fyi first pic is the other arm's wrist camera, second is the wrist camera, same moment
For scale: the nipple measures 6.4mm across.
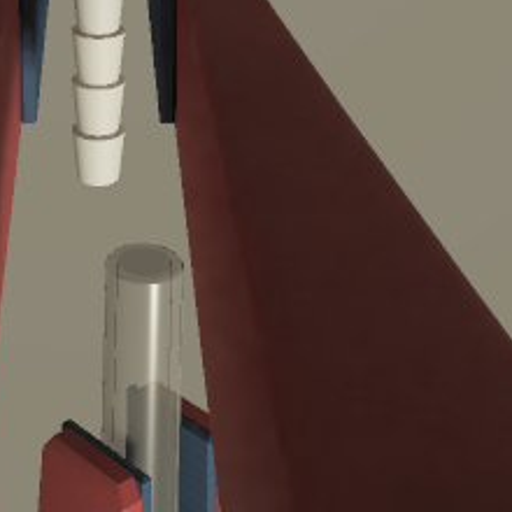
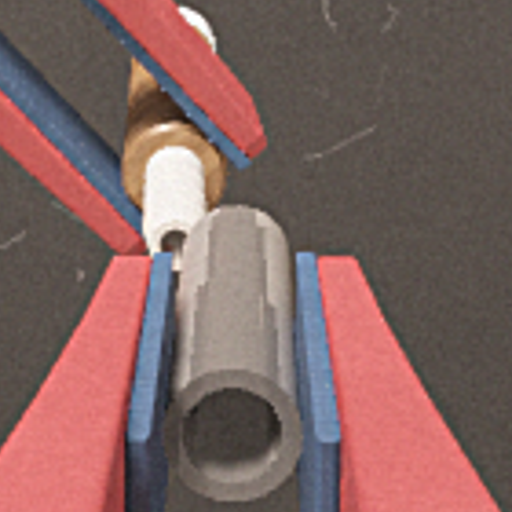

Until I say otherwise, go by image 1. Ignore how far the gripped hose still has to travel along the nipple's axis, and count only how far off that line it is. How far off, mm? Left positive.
-5.6 mm

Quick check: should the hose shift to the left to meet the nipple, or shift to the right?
It should shift to the left.

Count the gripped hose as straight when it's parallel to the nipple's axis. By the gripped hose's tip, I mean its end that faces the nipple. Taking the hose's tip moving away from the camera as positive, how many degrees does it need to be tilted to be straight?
-2°

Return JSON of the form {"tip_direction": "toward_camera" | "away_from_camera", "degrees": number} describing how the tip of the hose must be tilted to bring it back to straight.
{"tip_direction": "toward_camera", "degrees": 2}

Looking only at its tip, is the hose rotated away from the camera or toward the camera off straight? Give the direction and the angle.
Away from the camera, 2°

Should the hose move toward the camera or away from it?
toward

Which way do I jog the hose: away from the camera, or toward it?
toward

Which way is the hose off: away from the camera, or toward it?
away
